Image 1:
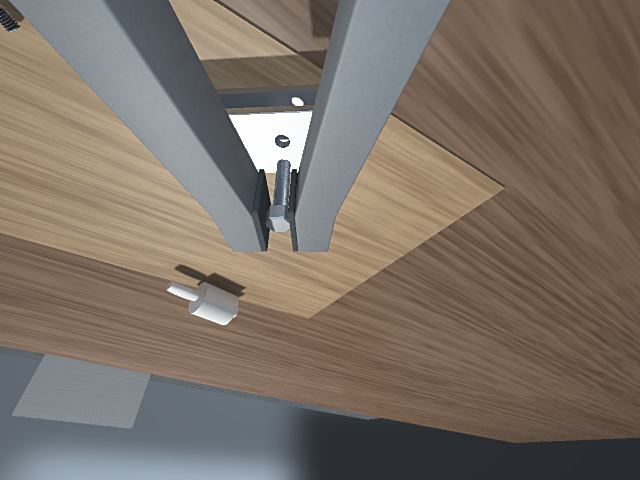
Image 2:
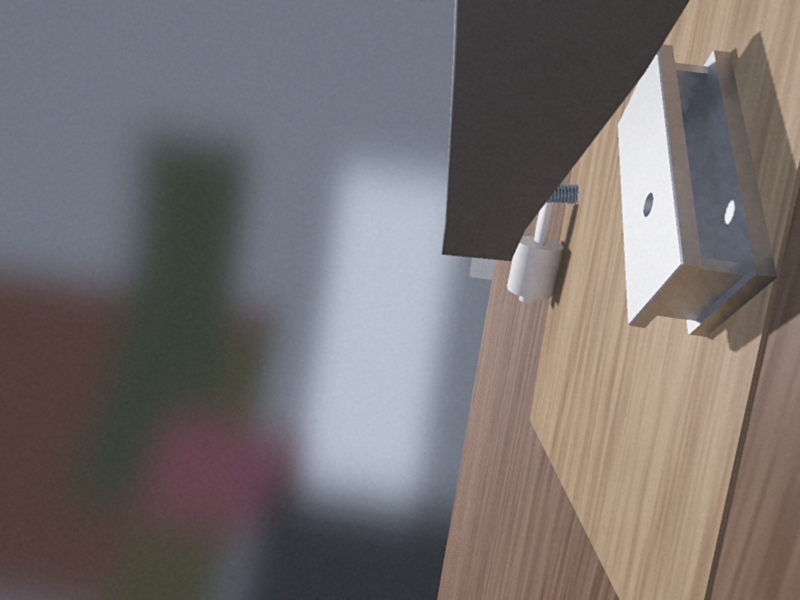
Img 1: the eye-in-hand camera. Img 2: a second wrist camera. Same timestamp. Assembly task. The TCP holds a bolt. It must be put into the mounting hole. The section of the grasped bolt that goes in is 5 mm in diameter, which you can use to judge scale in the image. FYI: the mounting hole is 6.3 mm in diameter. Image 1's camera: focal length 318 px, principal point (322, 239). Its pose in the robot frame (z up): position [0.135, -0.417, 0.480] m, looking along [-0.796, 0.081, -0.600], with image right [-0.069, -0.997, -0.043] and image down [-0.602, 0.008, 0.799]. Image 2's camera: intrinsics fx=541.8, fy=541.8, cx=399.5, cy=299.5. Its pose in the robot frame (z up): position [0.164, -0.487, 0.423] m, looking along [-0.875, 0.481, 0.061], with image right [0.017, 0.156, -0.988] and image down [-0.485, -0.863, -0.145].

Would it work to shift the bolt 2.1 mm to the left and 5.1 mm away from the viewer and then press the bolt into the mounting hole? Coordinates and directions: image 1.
Not yet. Tilt the bolt's rear end 3.7° to the left and 4.1° toward the viewer, pivoting on its tip. Then make that move, and slide it straight in.
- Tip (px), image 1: (283, 163)
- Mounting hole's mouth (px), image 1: (282, 141)
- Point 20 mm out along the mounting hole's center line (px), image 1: (275, 175)
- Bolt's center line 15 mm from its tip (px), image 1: (281, 197)
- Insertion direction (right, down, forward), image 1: [0.04, -0.80, 0.60]
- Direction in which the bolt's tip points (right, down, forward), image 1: [0.00, -0.85, 0.53]
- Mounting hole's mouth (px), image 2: (648, 204)
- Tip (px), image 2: (577, 194)
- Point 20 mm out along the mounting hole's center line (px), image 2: (567, 194)
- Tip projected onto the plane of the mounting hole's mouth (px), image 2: (656, 205)
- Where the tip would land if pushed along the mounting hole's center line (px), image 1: (289, 131)
